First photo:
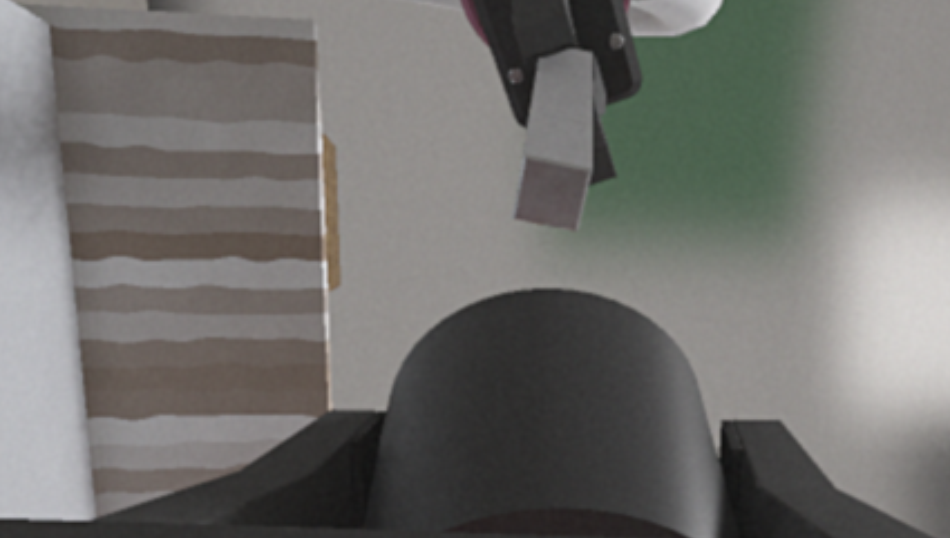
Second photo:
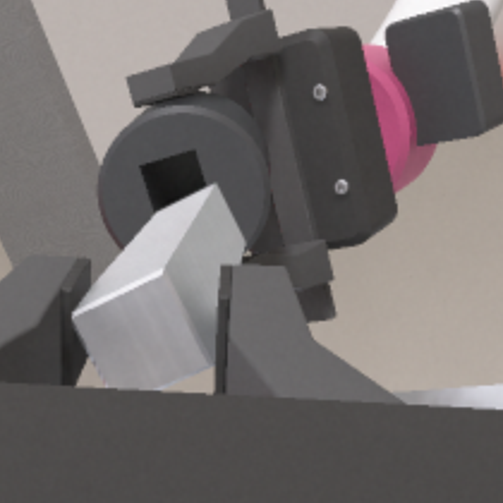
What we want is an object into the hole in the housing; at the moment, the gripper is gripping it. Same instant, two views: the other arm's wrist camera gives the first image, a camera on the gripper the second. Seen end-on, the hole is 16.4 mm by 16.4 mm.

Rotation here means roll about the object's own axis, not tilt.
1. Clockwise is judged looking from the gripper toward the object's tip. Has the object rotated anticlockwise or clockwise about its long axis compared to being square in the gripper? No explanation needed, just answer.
Anticlockwise
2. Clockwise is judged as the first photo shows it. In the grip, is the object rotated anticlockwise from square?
No
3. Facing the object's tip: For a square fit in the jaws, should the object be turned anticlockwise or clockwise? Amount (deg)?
29 degrees anticlockwise
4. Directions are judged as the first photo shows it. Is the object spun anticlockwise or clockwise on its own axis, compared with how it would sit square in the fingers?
Clockwise
